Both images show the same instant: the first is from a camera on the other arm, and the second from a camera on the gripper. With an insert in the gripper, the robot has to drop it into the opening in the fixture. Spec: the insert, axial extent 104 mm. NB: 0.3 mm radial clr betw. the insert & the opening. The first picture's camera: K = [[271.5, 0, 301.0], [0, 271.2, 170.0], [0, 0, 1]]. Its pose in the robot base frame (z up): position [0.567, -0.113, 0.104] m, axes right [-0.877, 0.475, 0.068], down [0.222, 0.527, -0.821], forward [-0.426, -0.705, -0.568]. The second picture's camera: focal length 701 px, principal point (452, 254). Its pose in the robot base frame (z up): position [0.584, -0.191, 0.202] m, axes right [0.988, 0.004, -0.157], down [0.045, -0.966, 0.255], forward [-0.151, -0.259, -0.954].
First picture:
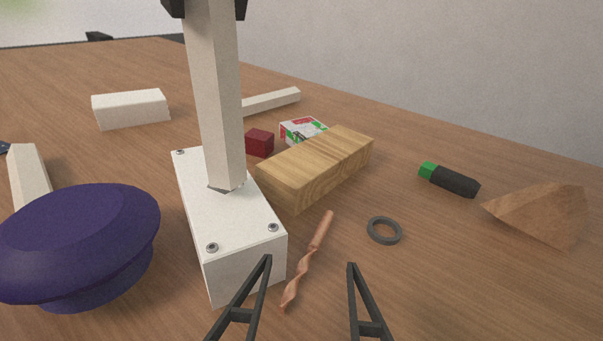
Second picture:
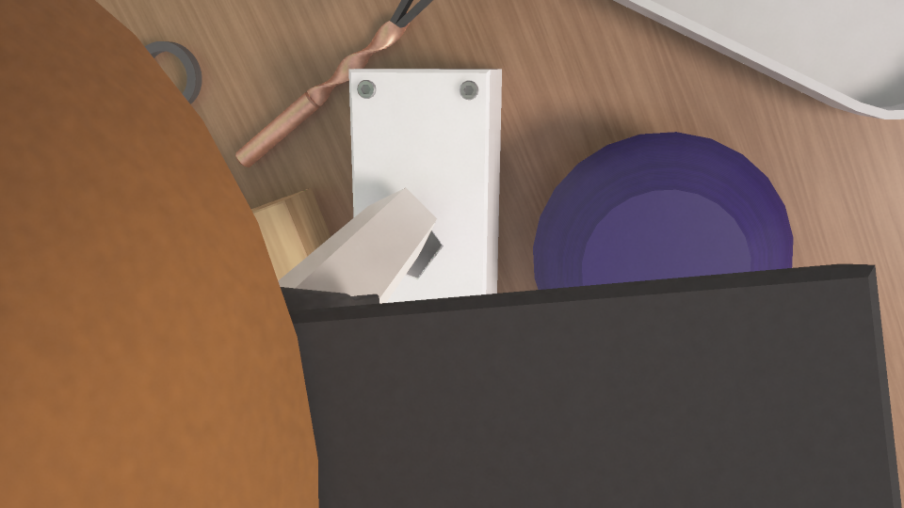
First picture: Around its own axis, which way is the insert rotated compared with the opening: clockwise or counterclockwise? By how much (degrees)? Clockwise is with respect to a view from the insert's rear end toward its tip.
counterclockwise, 9°

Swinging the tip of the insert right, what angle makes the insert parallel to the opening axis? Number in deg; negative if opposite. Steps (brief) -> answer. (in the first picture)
Tip at (228, 180)
50 mm back along its center line: (217, 89)
If it were straight, that would be at (218, 90)
The difference has a component of 1.2 px left
At about 2.32 px/mm, that's 1.2 / 2.32 = 0.5 mm
Its rear end leans asin(0.5 / 50) = 1° that way, so its tip points right
So: -1

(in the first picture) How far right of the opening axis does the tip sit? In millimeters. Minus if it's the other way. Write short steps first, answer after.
Tip at (228, 180), opening at (225, 182)
Gap along the axis ≈ 7.1 mm
Pushed straight in, it lands at (229, 190)
Its miss has a component of 2.4 px right
Scale that way ≈ 1.8 px/mm
Offset = 2.4 / 1.8 = 1.3 mm
So: +1.3

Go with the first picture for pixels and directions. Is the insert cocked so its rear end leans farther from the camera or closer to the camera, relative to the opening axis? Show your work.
Tip at (228, 180)
50 mm back along its center line: (217, 89)
If it were straight, that would be at (218, 90)
The difference has a component of 1.1 px farther from the camera
At about 0.74 px/mm, that's 1.1 / 0.74 = 1.5 mm
Its rear end leans asin(1.5 / 50) = 2° that way, so its tip points closer to the camera
So: farther

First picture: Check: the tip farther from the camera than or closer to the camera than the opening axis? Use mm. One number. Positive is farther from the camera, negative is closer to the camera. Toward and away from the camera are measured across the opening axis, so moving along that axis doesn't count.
-7.9

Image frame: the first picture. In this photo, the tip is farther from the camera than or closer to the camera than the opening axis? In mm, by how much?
closer, 7.9 mm
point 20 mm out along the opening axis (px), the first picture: (222, 153)
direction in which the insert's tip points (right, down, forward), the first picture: [-0.05, 0.84, 0.55]
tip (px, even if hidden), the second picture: (401, 223)
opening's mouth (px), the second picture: (405, 244)
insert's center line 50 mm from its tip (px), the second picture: (350, 279)
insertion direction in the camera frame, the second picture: [0.16, -0.26, 0.95]
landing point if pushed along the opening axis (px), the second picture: (406, 218)

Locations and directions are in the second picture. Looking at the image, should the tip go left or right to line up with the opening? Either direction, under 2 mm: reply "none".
none
